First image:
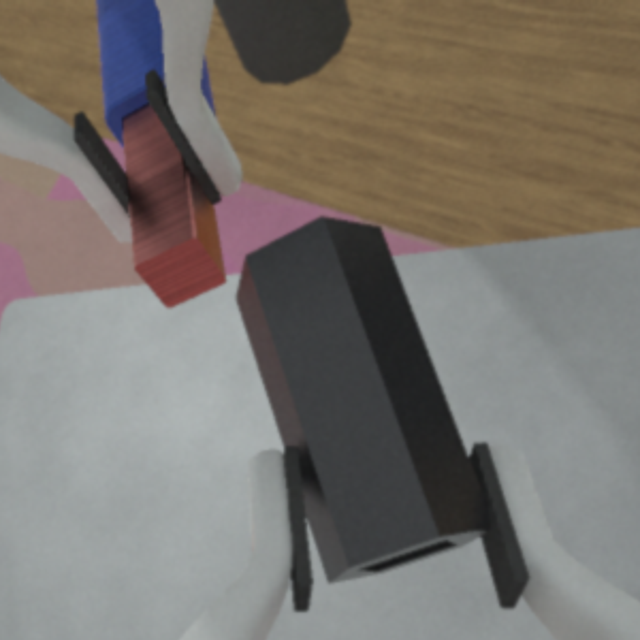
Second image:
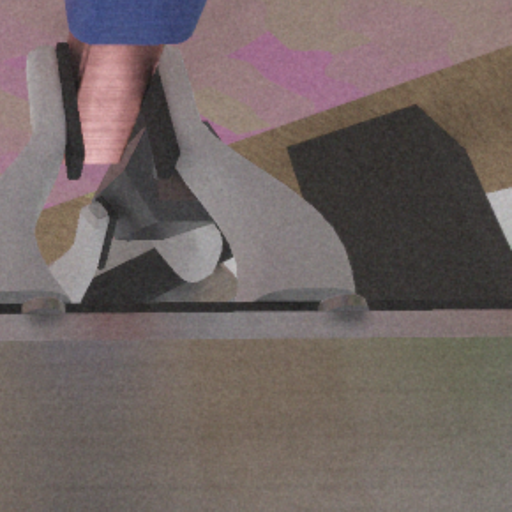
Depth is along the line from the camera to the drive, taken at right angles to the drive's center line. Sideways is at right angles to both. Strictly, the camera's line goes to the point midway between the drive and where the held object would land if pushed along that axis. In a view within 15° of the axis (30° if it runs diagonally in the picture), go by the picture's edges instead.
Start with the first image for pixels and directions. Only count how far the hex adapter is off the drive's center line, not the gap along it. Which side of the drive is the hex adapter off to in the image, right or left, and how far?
Right, 21 mm
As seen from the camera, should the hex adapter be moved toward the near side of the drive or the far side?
far
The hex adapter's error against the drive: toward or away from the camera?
Toward
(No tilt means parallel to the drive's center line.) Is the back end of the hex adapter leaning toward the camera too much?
No
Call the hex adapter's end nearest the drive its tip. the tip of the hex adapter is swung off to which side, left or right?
left
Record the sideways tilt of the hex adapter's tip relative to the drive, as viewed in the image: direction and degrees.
Left, 7.7°
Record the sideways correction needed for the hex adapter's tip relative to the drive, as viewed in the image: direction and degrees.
Right, 7.7°
